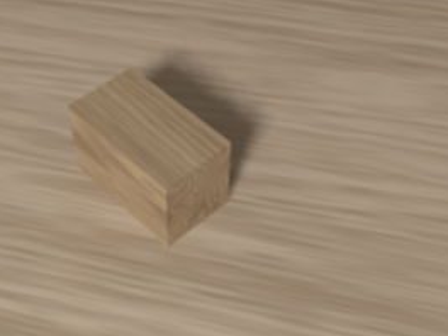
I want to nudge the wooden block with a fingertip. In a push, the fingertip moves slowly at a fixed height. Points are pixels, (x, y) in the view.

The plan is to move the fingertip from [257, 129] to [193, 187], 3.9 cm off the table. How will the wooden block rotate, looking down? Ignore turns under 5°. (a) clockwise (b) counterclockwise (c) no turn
a
